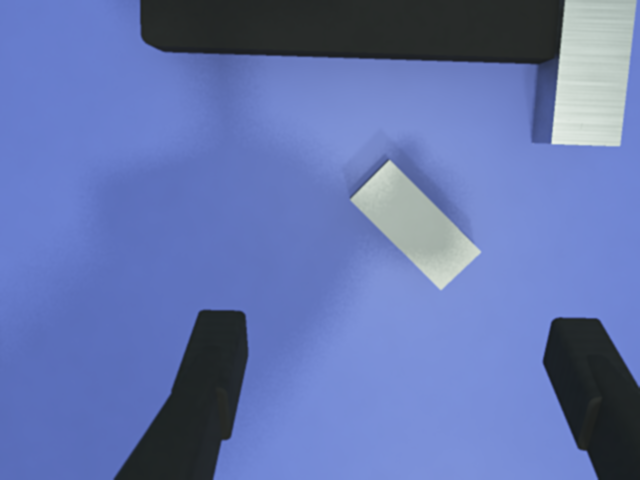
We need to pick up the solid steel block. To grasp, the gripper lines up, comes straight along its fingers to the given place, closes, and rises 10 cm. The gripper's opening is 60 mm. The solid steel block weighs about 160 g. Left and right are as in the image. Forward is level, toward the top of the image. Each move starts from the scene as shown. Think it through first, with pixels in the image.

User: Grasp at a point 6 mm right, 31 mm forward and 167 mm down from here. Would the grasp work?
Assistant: Open fingertips: (315, 155) and (446, 157)
Their height above the table: 6 mm
Way in: clear.
The fingers overlap it by 11 mm from their tips.
They meet a corner or a slope.
That's too steep for friction to hold.
Answer: No

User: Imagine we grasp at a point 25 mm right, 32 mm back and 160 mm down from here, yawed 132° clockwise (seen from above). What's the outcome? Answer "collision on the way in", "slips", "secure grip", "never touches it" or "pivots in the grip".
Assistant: Open fingertips: (375, 340) and (465, 248)
Their height above the table: 13 mm
Way in: a finger hits the solid steel block at (462, 232).
Answer: collision on the way in
